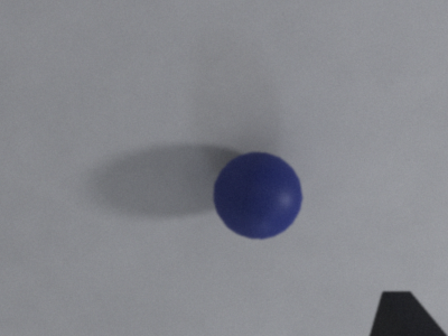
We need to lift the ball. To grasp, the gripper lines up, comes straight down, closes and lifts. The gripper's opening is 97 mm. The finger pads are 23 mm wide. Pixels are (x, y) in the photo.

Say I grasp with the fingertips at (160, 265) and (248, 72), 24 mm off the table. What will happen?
A finger catches its edge, and pushes it aside.
